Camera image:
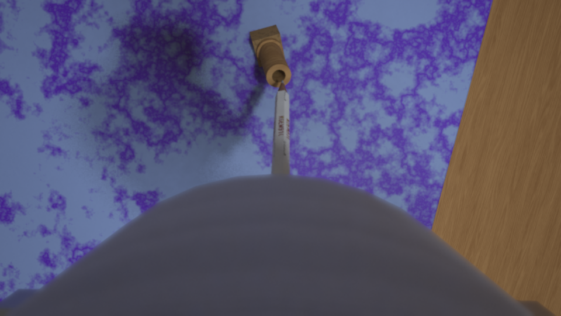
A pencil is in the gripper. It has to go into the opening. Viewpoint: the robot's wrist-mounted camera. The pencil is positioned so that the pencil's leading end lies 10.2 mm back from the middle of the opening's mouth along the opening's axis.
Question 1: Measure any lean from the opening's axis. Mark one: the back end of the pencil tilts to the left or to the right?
left
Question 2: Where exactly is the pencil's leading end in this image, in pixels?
(282, 80)
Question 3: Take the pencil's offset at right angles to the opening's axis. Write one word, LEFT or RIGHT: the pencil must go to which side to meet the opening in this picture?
LEFT
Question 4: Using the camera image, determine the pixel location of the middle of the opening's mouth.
(278, 76)
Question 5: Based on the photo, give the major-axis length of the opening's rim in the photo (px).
14 px
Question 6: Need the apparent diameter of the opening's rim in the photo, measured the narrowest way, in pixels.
12 px
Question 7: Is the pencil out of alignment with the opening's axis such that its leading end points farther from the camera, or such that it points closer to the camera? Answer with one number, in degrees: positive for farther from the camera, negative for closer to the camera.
4
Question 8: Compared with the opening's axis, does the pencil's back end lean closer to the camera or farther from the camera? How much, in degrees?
closer, 4°
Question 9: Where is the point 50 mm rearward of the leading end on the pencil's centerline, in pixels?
(281, 118)
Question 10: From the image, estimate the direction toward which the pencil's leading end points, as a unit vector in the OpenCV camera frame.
[0.02, -0.66, 0.75]
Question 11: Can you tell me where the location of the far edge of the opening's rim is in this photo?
(281, 81)
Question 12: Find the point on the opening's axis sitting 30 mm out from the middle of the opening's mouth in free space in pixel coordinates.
(286, 95)
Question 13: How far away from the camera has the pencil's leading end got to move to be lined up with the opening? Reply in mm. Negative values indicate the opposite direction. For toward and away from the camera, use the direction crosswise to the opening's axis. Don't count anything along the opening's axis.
0.8
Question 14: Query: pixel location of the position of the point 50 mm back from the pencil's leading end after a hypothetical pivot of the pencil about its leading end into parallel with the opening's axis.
(296, 118)
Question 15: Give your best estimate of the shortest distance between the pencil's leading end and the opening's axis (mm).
1.5 mm
